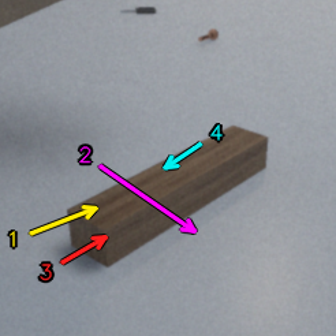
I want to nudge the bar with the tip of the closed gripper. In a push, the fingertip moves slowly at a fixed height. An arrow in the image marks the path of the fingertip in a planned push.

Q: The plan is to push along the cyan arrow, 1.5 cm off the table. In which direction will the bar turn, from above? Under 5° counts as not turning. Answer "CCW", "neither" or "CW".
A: neither
